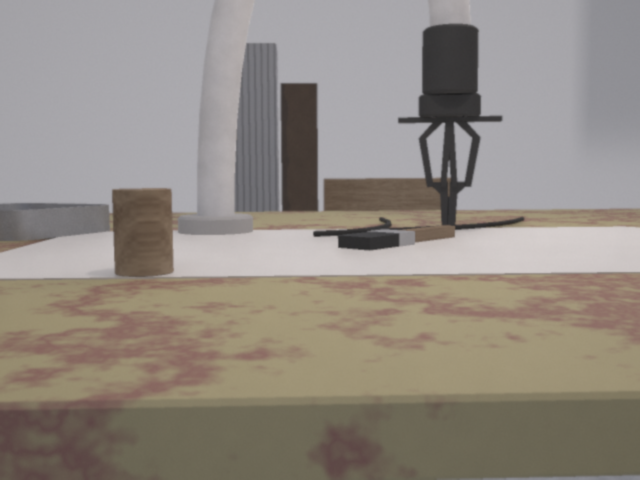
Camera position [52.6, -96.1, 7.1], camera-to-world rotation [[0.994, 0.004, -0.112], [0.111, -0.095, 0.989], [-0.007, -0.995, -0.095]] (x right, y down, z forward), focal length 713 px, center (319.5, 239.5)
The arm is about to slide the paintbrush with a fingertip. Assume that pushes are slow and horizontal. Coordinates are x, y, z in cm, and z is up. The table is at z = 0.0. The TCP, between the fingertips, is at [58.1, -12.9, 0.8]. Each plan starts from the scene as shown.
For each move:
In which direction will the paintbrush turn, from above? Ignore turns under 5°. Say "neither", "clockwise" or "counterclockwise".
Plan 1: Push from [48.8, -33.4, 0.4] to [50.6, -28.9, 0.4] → neither
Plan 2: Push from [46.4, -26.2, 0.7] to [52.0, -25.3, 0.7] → counterclockwise
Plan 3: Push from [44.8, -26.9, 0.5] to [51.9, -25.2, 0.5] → counterclockwise
